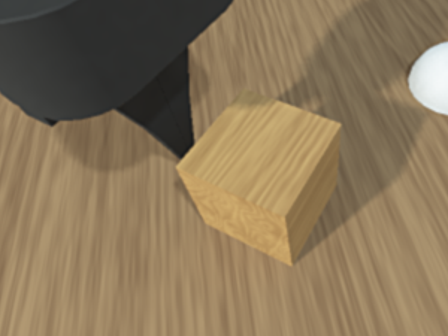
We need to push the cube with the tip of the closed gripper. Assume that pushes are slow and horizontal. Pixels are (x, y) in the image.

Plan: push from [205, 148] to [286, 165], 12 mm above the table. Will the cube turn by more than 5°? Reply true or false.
true
